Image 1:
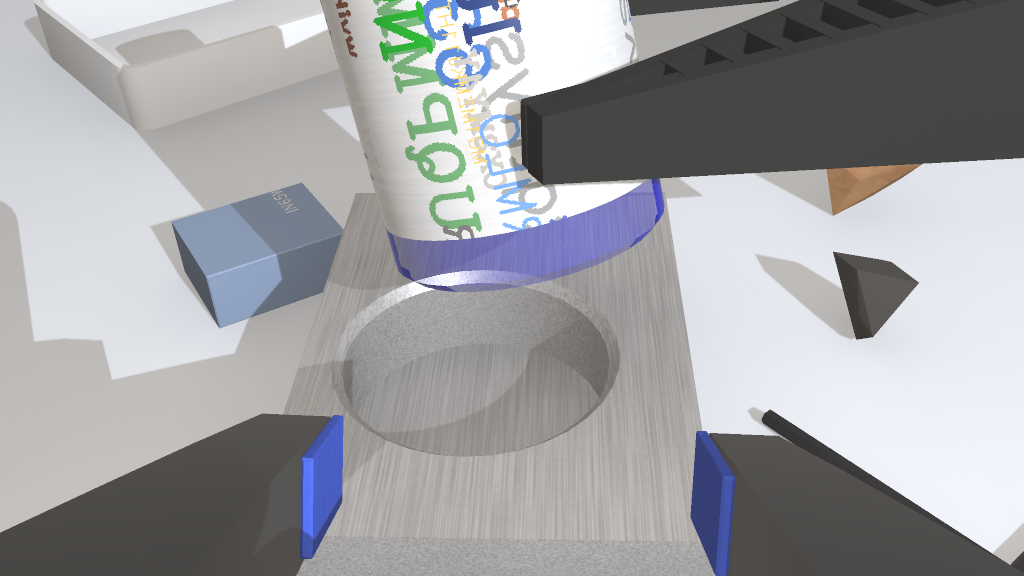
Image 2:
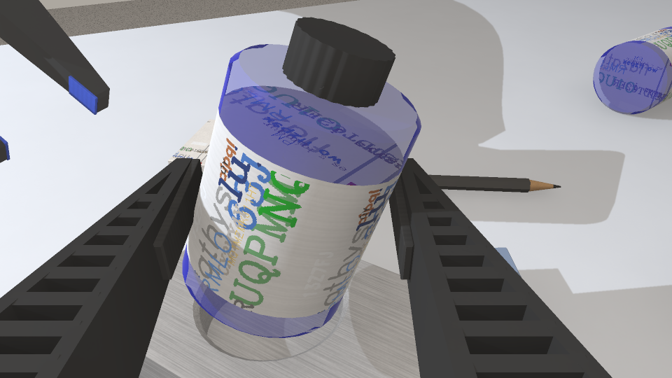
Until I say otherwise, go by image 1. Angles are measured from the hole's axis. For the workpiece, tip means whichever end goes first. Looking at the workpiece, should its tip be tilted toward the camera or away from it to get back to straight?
away
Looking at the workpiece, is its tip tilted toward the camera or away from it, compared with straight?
toward
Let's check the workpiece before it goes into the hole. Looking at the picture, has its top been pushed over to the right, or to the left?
Left
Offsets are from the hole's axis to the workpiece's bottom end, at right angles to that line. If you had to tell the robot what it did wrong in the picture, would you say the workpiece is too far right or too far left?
I'd say it's too far right.
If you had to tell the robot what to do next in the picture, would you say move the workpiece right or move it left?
I'd say move it left.
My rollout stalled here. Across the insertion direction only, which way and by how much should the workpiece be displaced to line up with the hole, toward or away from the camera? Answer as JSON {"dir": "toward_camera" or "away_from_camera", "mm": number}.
{"dir": "toward_camera", "mm": 6}
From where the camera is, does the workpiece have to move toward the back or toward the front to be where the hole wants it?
front
